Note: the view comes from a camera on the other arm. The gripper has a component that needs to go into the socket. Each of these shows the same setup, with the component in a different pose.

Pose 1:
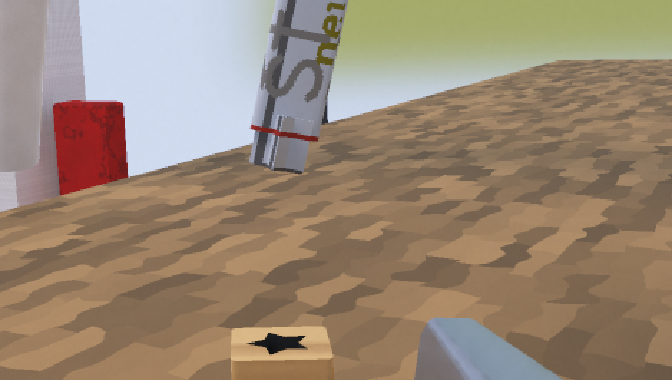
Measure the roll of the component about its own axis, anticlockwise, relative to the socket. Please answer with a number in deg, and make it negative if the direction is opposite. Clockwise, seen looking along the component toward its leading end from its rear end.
6

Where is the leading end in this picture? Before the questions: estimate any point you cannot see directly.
[276, 168]

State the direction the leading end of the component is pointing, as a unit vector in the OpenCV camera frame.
[-0.18, 0.96, 0.22]

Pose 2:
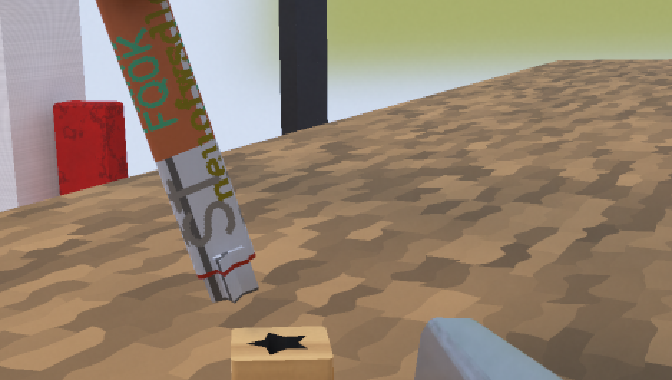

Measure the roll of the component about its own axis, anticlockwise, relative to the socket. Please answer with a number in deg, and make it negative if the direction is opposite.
14

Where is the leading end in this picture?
[236, 292]

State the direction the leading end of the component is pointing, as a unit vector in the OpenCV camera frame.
[0.33, 0.89, 0.32]

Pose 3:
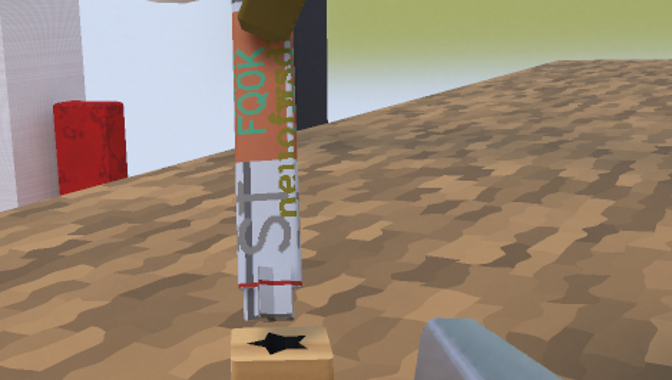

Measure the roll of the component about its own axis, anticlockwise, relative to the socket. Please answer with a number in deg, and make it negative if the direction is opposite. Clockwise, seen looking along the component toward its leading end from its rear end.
-6

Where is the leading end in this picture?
[271, 319]

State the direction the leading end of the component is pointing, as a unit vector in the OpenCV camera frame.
[0.01, 0.98, -0.21]

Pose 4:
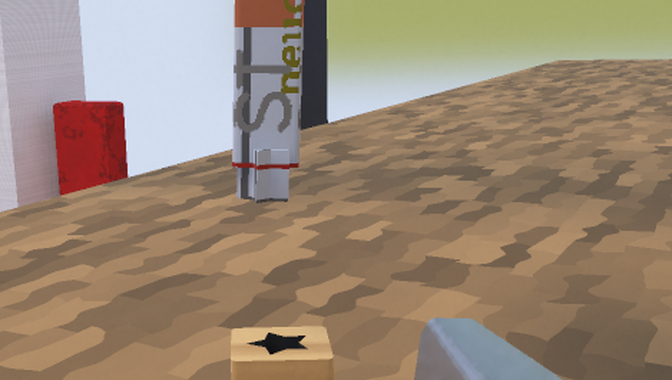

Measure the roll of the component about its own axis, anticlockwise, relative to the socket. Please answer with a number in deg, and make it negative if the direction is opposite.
0

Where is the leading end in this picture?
[264, 198]

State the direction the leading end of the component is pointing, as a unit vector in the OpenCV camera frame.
[0.00, 0.97, 0.23]

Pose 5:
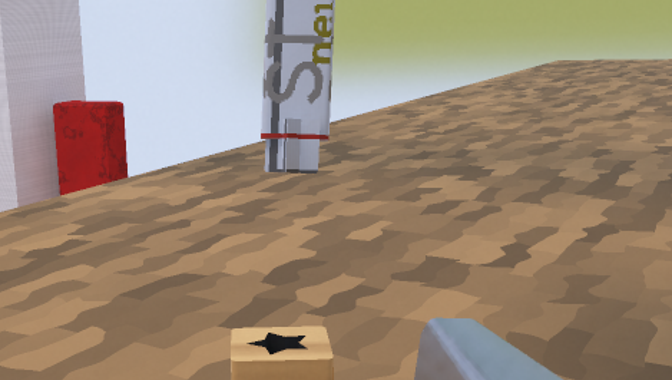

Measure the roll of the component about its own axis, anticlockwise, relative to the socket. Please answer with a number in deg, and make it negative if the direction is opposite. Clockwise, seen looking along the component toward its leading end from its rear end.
0

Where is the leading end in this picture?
[293, 173]

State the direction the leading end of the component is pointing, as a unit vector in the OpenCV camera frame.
[-0.03, 1.00, 0.07]

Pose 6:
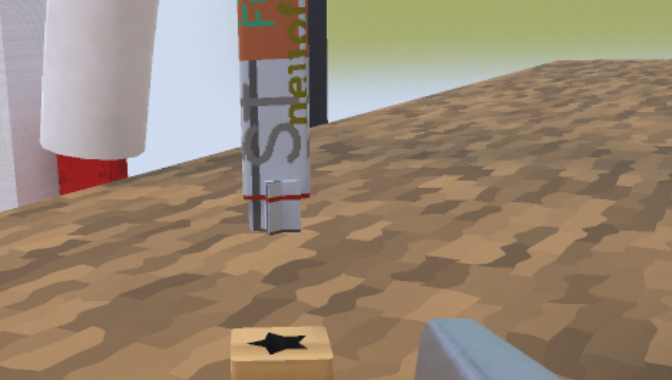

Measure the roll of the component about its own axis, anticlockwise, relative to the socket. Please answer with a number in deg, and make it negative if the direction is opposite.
0

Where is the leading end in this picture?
[277, 229]

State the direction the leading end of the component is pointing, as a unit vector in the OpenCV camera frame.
[0.05, 0.97, 0.24]

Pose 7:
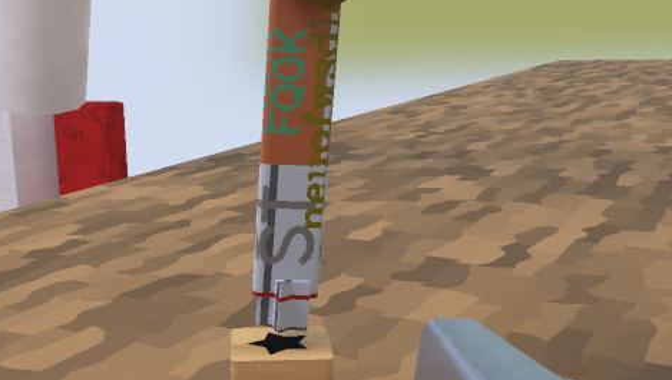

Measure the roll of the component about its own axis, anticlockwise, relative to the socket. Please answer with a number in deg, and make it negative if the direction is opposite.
5

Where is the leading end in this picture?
[282, 324]

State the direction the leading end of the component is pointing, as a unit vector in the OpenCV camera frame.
[-0.04, 0.96, 0.26]
